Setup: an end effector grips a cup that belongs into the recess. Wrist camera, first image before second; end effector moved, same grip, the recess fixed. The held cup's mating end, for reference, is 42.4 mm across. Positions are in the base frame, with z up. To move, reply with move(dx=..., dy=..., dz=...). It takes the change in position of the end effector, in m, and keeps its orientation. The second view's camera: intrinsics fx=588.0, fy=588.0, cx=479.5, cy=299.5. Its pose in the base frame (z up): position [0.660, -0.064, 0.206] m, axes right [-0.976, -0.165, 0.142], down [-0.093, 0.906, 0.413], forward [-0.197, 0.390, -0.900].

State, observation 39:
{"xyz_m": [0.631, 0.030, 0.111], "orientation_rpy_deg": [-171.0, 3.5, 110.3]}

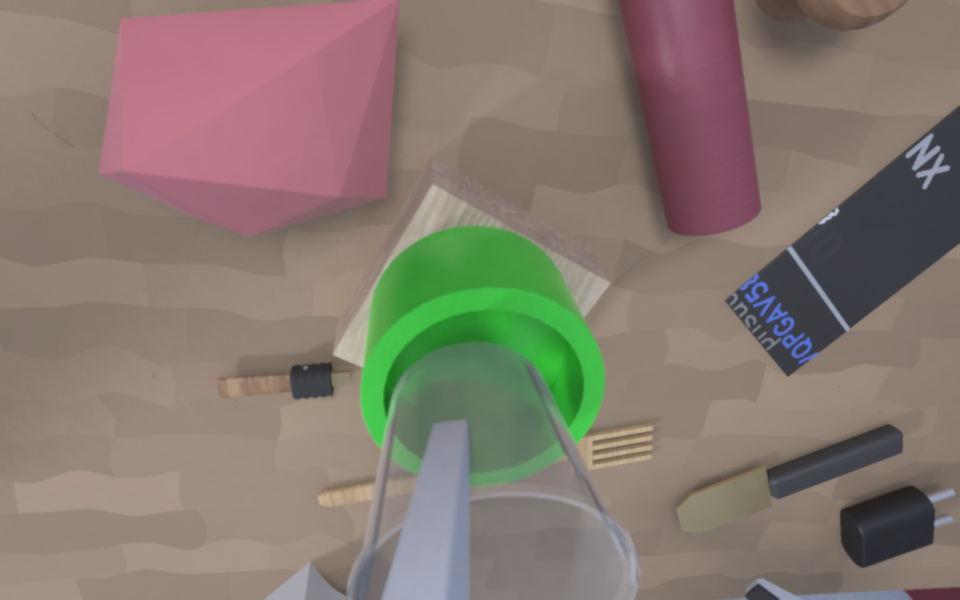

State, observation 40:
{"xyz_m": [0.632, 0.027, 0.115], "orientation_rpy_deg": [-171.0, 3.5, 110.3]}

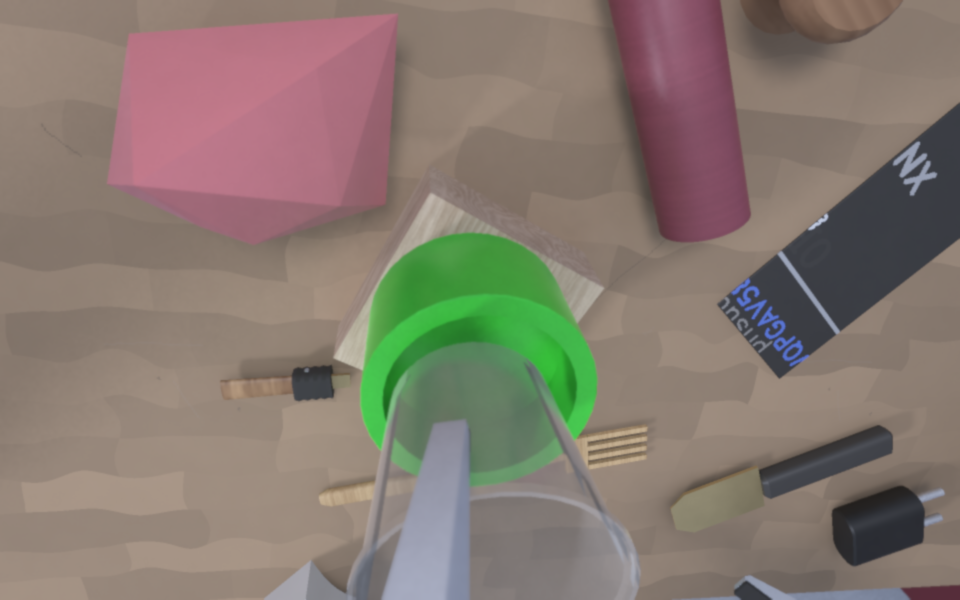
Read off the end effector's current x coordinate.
0.632 m
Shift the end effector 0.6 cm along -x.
move(dx=-0.006, dy=0.000, dz=0.000)
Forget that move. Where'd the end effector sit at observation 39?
[0.631, 0.030, 0.111]
